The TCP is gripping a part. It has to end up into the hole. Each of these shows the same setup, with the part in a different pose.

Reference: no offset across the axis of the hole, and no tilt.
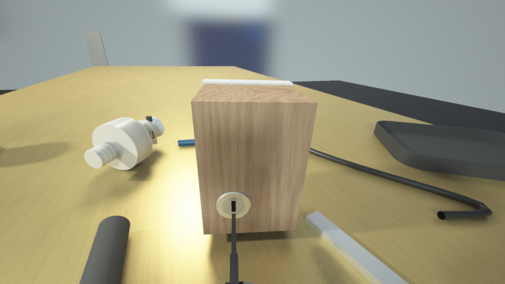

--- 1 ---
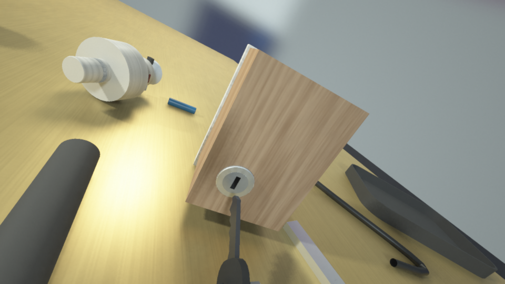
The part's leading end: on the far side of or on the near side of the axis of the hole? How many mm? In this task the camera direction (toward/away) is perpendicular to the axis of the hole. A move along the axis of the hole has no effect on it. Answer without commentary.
Far side, 3.2 mm

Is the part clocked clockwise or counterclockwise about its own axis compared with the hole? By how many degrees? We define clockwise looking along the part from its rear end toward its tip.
Clockwise, 2 deg

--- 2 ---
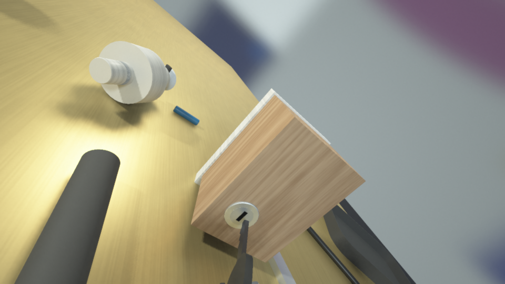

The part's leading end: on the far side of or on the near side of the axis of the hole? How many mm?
Far side, 1.5 mm

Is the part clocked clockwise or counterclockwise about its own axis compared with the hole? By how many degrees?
Counterclockwise, 16 deg

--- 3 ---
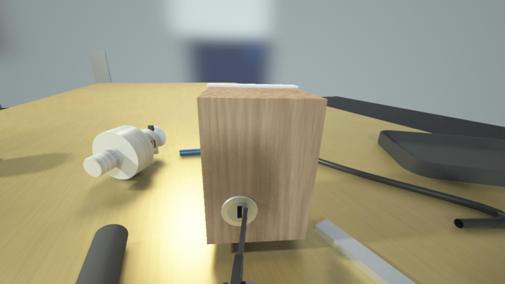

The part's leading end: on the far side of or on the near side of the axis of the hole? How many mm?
Near side, 2.2 mm

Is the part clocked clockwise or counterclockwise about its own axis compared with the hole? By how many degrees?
0 deg

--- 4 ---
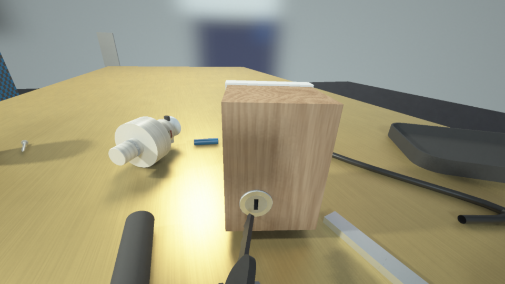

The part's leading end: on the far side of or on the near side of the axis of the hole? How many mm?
Near side, 1.4 mm

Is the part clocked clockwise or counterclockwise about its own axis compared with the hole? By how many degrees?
Clockwise, 29 deg

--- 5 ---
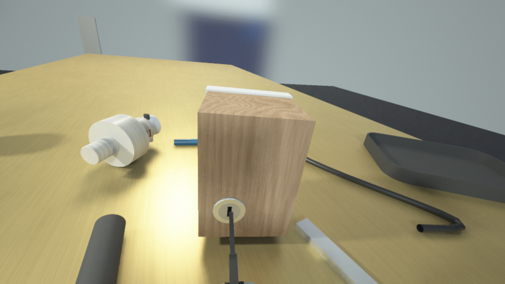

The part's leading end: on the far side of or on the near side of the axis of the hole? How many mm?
Near side, 9.0 mm

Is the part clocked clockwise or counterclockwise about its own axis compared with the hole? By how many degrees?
Counterclockwise, 4 deg

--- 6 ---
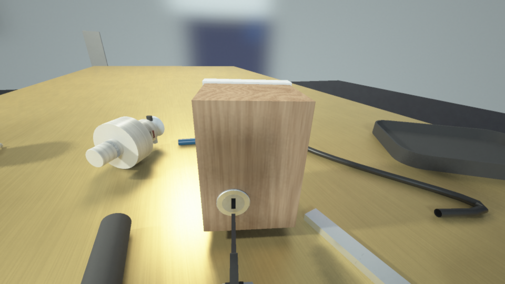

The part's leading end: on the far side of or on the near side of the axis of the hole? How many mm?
0.0 mm

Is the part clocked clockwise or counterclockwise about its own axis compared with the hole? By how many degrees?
0 deg

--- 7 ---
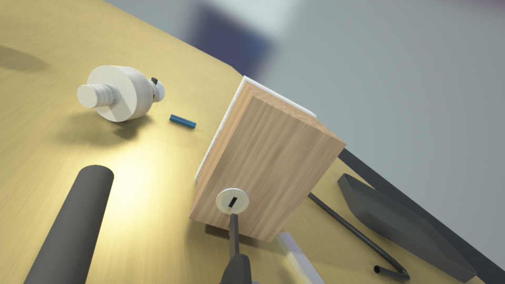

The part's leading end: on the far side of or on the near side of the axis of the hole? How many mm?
0.0 mm

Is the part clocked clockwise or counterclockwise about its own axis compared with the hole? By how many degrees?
0 deg
